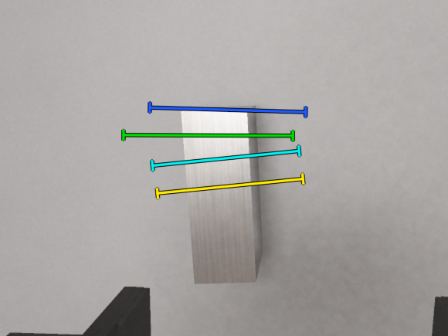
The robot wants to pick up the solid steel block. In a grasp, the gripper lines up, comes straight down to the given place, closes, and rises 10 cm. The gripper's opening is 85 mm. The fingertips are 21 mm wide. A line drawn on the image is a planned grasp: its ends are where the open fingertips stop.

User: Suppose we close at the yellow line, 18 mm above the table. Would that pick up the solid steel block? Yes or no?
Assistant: Yes
